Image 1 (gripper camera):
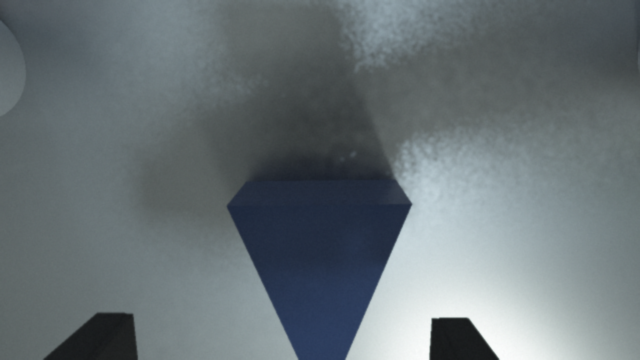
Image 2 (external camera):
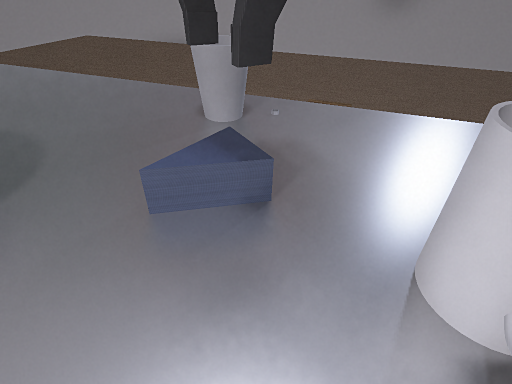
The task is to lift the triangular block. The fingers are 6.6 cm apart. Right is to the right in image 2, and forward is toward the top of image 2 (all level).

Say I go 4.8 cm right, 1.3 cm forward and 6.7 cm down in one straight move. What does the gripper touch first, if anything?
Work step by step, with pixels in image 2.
Path of the gripper's tip: (224, 52) to (284, 135)
Height above the table: 10.8 cm to 4.1 cm
Nothing is in the way.
Answer: Nothing
